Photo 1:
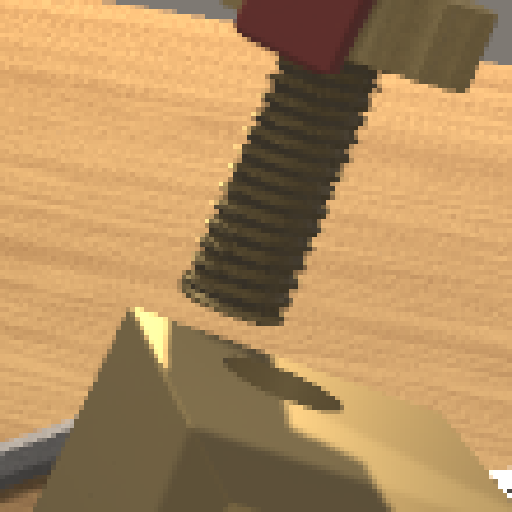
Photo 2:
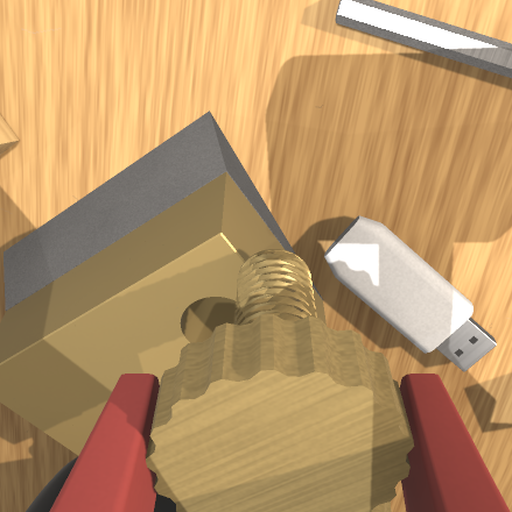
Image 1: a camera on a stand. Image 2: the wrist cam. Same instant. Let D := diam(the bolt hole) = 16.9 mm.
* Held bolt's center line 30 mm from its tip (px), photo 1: (319, 96)
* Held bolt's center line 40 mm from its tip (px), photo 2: (279, 420)
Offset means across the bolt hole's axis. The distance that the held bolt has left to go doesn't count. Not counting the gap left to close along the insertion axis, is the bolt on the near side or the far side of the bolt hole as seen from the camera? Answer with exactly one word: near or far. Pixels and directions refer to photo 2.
near
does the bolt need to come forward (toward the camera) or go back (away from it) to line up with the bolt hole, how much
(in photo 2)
back, 15.9 mm
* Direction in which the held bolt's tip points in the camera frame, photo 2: [-0.03, -0.63, 0.77]
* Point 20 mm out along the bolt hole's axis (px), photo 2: (212, 388)
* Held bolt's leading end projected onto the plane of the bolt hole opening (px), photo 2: (274, 270)
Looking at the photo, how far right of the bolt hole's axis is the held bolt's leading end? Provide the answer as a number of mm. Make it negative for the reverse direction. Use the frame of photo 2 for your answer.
+12.4
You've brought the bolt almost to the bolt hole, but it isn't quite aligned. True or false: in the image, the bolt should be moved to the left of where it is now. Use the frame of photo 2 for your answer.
True
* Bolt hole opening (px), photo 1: (284, 384)
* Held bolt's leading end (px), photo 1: (229, 306)
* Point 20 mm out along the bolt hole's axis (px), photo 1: (351, 238)
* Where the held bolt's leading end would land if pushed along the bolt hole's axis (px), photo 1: (219, 329)
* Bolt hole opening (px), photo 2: (217, 325)
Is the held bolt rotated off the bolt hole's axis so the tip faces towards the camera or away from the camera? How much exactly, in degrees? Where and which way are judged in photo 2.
Away, 2 deg
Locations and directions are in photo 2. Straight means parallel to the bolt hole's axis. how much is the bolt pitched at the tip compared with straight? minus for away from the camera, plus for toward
-2°
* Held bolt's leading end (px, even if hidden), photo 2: (274, 279)
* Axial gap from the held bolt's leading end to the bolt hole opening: 3.3 mm
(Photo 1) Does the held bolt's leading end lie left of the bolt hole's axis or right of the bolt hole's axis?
Left
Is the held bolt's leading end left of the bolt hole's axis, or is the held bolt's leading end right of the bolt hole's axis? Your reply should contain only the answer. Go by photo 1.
Left
